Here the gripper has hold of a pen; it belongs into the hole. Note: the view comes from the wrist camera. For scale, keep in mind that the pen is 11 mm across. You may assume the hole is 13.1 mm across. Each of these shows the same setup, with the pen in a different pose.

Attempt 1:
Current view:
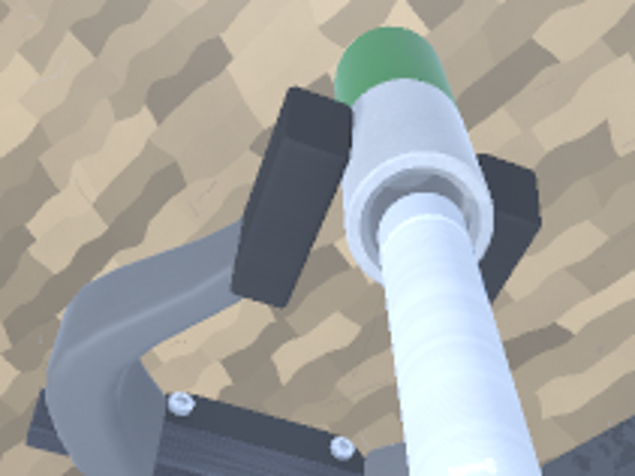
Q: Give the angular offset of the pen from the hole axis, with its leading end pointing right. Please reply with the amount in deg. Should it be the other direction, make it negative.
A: 0
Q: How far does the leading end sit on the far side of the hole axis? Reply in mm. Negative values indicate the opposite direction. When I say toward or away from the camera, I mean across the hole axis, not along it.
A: 0

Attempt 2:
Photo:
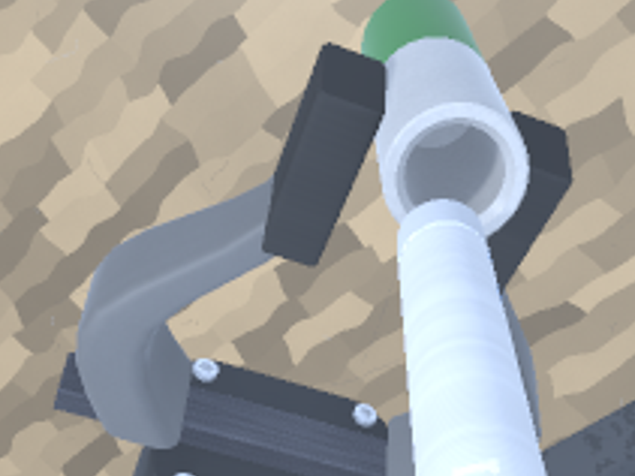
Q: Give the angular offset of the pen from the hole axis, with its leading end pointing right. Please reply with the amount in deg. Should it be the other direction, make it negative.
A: +2
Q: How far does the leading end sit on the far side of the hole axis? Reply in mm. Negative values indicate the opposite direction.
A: +4
